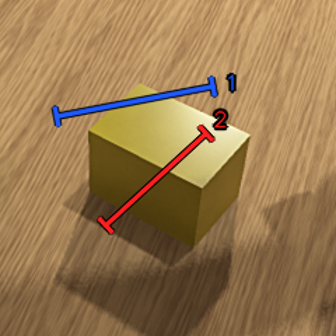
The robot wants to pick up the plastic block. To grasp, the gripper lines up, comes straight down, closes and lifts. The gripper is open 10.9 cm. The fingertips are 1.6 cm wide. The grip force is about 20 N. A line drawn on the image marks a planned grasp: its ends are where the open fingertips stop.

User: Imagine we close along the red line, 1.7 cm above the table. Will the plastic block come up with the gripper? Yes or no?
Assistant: Yes
